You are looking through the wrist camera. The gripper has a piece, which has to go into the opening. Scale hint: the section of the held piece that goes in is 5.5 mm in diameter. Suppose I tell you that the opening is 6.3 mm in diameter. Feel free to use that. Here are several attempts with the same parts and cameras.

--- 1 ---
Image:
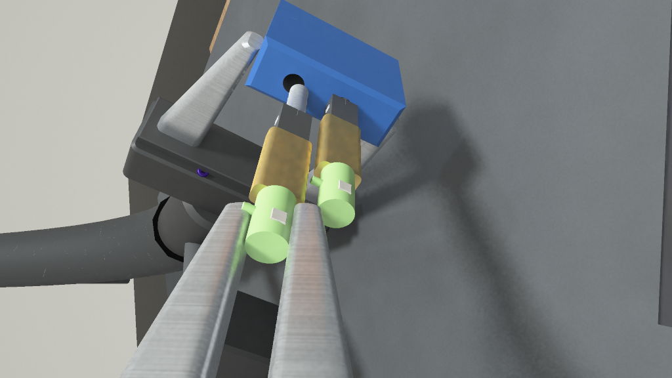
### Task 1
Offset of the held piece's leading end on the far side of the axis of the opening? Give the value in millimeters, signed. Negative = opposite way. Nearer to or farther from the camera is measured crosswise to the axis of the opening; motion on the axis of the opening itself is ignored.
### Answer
1.7
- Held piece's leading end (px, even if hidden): x=299, y=91
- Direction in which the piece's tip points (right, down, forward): [0.03, -0.62, 0.78]
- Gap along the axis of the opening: 0.1 mm

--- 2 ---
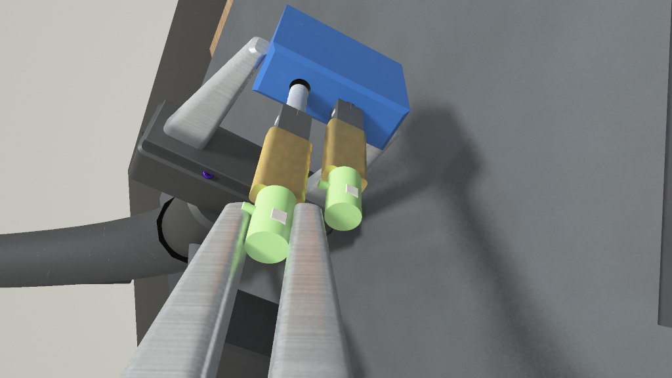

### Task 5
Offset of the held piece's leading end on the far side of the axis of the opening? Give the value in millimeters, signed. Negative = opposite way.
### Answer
0.0
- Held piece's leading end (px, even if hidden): x=299, y=91
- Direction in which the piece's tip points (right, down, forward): [0.03, -0.62, 0.78]
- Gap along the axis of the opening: 1.7 mm

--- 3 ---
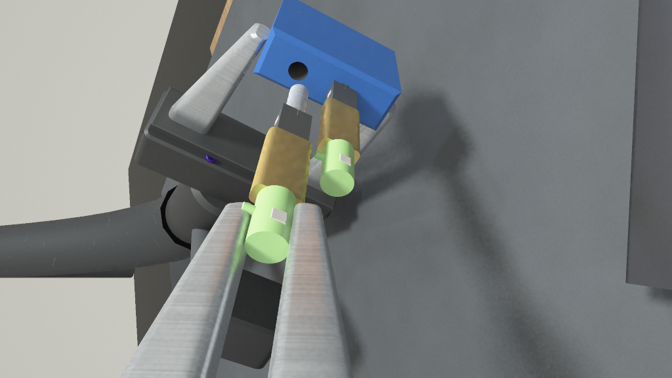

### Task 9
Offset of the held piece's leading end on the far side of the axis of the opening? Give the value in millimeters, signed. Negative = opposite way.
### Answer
-0.5
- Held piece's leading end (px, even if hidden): x=299, y=91
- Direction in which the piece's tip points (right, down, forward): [0.03, -0.62, 0.78]
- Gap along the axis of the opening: 14.1 mm

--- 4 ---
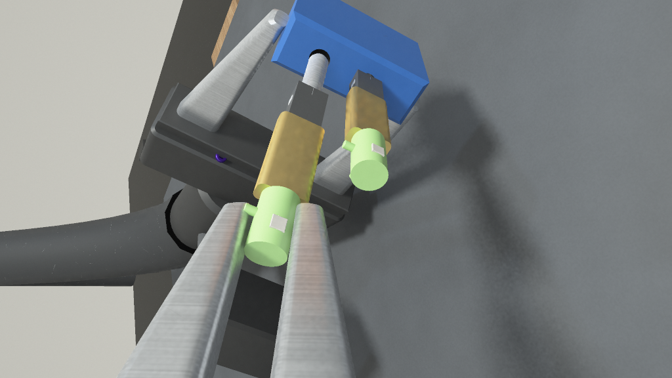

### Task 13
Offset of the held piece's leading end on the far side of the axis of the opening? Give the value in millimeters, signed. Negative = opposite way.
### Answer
-2.9
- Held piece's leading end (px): x=319, y=60
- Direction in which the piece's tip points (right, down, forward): [0.13, -0.75, 0.65]
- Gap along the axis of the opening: 8.1 mm
